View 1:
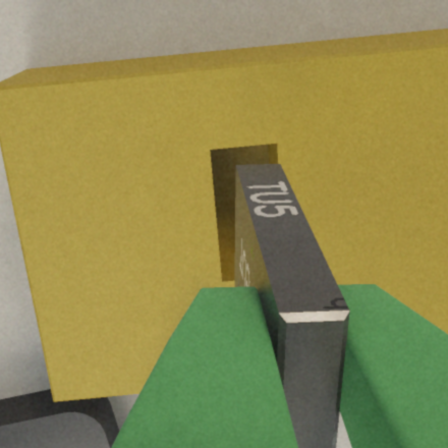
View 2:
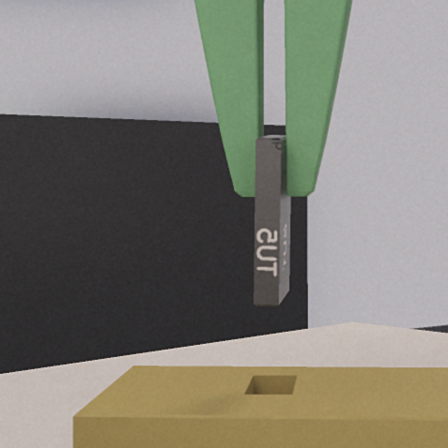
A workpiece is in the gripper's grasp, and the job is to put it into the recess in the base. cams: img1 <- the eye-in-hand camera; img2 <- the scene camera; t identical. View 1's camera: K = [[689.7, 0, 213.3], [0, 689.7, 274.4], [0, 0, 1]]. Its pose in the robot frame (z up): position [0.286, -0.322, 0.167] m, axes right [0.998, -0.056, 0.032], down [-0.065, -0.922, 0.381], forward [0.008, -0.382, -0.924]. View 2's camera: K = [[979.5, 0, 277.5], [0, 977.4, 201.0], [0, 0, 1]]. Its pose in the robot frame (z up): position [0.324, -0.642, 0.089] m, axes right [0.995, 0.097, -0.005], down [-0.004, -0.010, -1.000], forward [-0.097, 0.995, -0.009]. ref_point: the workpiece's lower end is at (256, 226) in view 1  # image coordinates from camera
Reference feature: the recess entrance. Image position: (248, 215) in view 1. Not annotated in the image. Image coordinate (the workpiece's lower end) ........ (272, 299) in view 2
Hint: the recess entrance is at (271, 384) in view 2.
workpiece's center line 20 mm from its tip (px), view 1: (272, 282)
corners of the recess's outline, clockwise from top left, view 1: (209, 149), (277, 143), (284, 275), (222, 281)
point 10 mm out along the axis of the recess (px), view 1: (252, 231)
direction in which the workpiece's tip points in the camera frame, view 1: [-0.07, -0.46, 0.88]
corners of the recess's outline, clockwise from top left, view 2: (253, 375), (297, 375), (292, 394), (244, 394)
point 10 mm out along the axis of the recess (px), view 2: (271, 349)
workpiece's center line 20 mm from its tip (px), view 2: (273, 231)
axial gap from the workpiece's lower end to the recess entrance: 23.8 mm
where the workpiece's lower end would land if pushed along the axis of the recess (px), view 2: (272, 380)
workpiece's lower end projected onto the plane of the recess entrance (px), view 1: (245, 188)
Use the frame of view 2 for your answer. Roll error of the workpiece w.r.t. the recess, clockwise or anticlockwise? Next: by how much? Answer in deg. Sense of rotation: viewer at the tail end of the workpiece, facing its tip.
clockwise, 5°
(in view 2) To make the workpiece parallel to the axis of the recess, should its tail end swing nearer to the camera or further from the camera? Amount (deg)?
further, 5°
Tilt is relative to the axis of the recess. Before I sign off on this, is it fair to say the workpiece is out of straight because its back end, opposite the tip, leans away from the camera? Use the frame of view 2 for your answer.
No
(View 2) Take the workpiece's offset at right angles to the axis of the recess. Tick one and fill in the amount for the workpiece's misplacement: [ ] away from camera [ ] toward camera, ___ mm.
Away from camera, 5.6 mm
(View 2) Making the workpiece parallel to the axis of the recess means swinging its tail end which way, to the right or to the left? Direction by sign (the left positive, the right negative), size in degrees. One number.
+1
